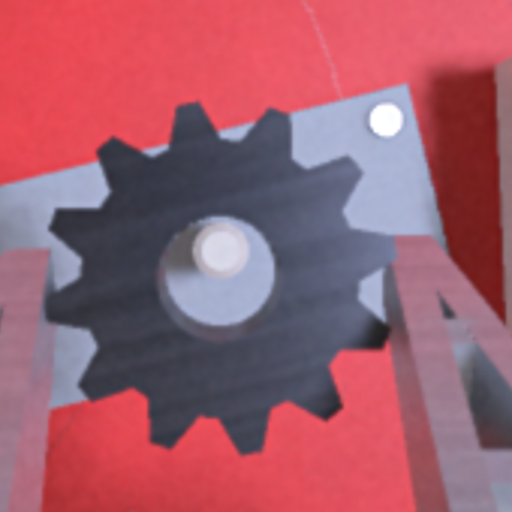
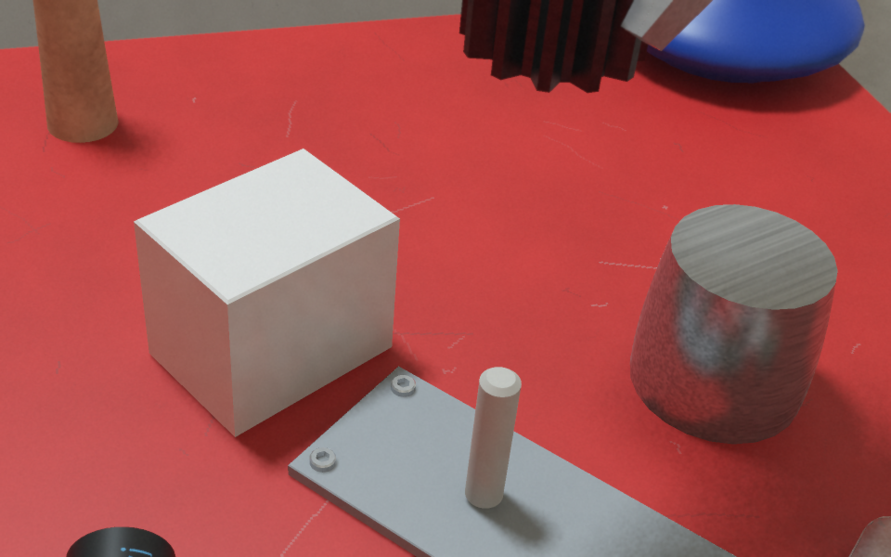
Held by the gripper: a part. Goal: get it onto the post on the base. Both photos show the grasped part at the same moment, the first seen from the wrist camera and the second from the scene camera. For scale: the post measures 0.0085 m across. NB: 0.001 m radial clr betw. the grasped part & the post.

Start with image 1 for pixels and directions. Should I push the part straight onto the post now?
Yes. It's lined up and straight, so push it straight on.

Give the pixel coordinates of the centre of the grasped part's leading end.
(219, 271)

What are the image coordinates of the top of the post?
(221, 251)

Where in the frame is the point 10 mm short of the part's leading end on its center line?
(219, 275)

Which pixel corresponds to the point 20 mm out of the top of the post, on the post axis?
(221, 254)

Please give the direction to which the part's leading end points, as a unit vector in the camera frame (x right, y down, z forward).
[0.01, -0.03, 1.00]

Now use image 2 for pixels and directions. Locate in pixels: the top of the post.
(501, 377)

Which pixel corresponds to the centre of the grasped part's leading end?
(551, 44)

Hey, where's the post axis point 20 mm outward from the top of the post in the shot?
(512, 302)

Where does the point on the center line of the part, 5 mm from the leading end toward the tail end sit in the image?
(556, 15)

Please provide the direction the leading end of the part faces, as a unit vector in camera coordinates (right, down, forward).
[-0.08, 0.76, 0.64]

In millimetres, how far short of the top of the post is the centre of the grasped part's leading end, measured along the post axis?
75 mm

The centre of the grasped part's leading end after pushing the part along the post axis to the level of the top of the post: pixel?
(502, 378)

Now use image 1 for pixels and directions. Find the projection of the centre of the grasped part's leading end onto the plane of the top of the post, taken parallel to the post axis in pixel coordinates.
(218, 251)

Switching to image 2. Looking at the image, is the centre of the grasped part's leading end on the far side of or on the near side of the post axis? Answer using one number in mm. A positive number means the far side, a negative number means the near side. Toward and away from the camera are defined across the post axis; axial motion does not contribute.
0

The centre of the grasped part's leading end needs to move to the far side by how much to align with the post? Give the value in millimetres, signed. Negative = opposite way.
0

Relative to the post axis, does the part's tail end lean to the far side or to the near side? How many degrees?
0°
